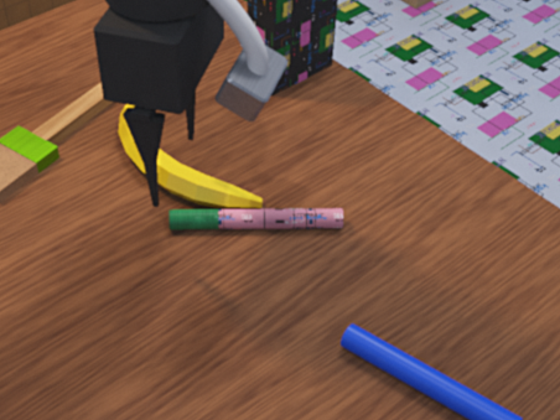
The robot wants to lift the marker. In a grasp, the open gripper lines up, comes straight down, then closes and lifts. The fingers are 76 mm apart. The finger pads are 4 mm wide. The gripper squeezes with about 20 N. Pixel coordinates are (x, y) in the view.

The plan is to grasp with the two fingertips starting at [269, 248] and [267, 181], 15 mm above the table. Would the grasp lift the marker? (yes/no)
no
